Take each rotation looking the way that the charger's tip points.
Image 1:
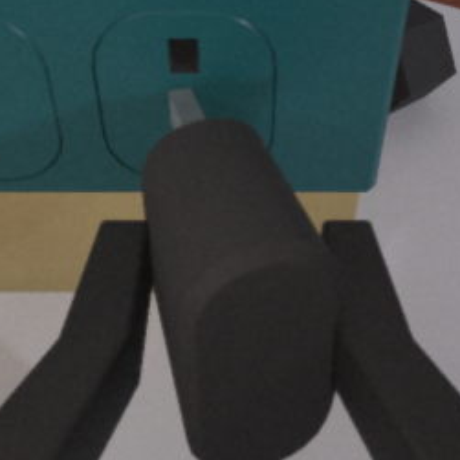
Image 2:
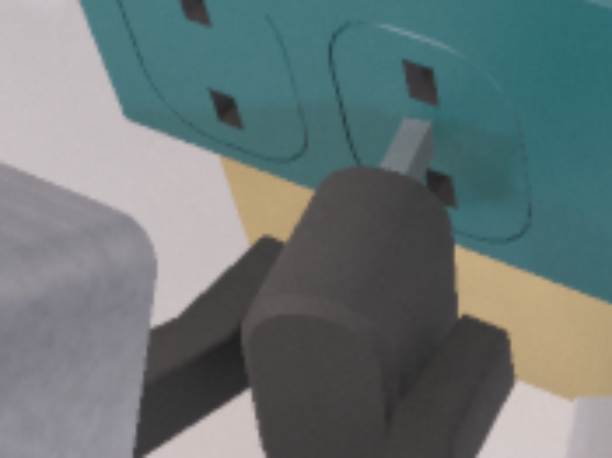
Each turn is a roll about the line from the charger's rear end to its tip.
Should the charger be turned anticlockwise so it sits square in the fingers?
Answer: no
